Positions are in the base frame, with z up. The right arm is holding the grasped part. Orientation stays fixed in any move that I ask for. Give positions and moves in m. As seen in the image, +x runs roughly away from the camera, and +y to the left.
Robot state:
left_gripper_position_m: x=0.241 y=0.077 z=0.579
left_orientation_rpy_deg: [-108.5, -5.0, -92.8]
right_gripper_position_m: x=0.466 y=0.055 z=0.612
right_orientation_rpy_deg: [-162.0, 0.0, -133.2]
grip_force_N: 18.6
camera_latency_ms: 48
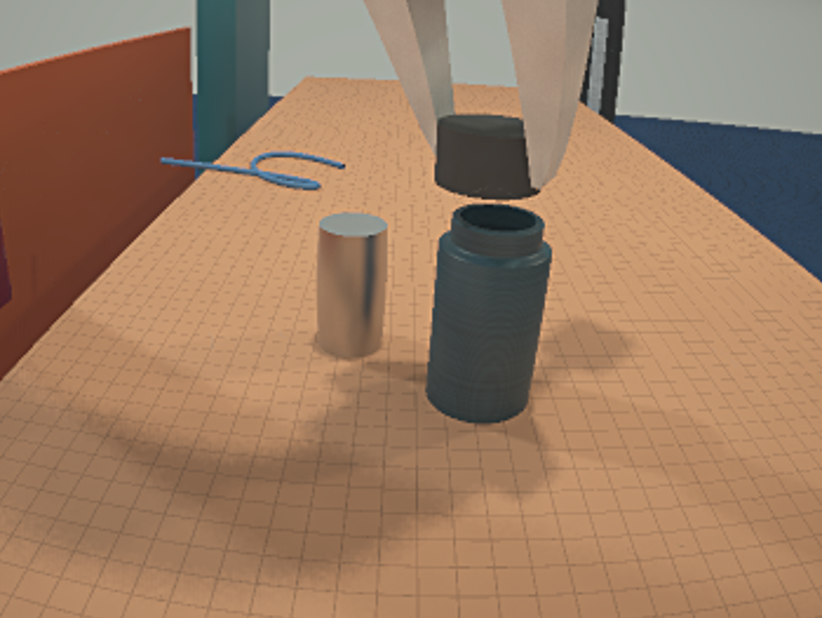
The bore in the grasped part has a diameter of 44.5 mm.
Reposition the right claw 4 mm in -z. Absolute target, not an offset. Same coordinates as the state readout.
x=0.466 y=0.055 z=0.608
